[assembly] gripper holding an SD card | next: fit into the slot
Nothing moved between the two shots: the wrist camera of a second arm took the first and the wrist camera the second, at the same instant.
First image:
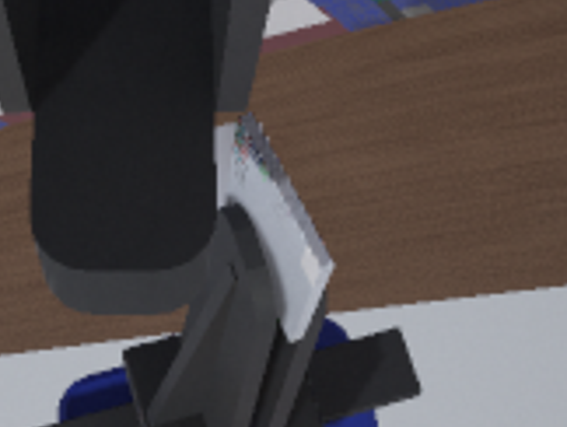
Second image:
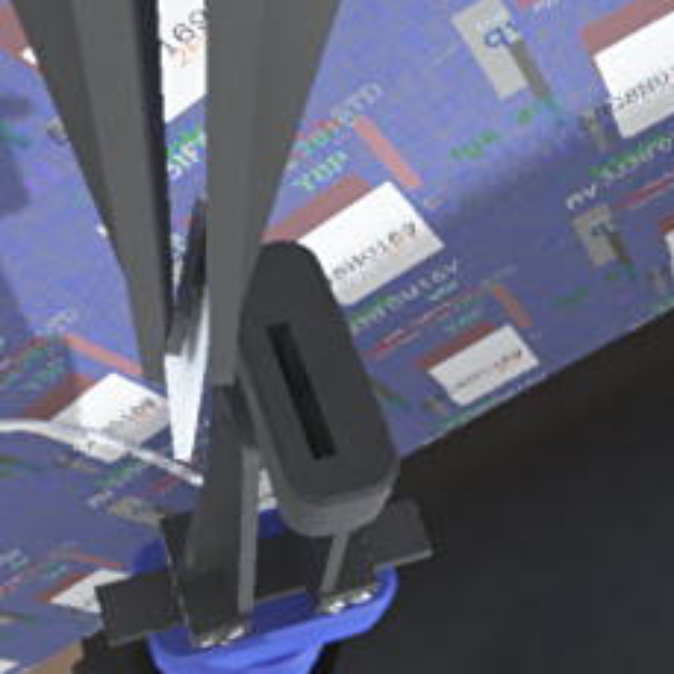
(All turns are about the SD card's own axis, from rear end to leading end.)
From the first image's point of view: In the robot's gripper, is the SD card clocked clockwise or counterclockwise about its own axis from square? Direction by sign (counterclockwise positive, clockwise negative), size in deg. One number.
+8
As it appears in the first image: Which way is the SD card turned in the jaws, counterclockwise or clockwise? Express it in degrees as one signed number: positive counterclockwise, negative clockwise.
+8
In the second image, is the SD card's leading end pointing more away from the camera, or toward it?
Away
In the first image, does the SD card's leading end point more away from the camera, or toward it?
Toward
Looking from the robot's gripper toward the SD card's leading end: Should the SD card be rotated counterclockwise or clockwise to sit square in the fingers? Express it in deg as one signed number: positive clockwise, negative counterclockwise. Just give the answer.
-8
